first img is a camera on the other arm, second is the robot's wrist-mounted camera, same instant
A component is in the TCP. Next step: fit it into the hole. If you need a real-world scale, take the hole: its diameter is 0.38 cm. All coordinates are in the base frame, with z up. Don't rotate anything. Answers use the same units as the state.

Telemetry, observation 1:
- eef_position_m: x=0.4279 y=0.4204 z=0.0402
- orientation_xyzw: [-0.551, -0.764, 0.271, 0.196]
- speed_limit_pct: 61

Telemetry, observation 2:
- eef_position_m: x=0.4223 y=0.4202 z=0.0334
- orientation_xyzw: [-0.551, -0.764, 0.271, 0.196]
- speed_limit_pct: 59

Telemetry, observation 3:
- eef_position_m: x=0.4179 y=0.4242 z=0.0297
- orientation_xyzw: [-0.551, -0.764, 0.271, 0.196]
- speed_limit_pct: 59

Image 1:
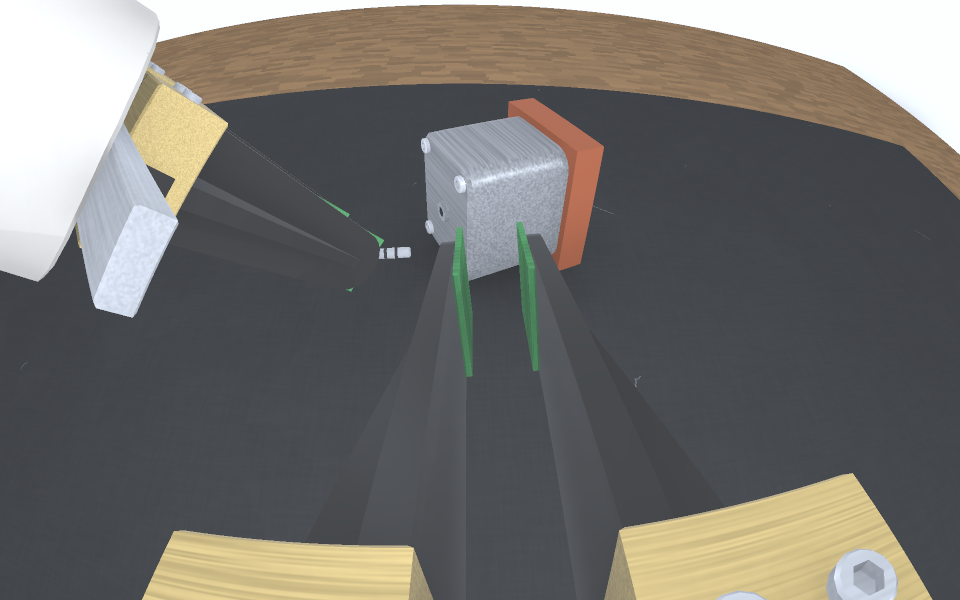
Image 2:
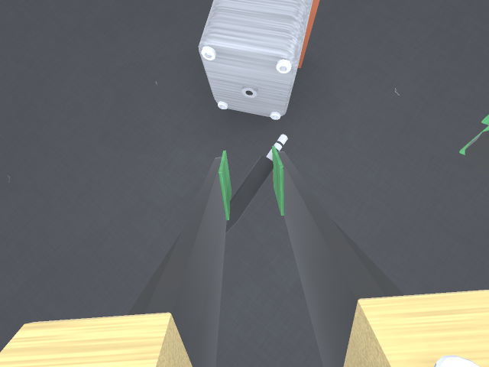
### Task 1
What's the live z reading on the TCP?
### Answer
0.0297 m
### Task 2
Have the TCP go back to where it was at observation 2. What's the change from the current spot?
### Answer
x=0.0044 y=-0.0040 z=0.0037
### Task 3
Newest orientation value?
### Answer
[-0.551, -0.764, 0.271, 0.196]
